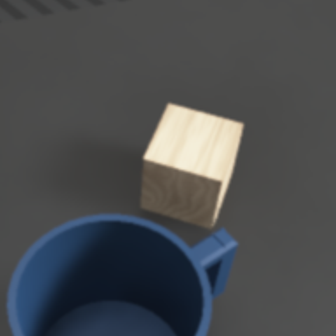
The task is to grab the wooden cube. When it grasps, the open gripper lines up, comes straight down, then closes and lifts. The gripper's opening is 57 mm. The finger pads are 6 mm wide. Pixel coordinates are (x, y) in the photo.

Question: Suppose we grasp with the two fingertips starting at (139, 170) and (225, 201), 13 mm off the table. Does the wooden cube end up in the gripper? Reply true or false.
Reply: true
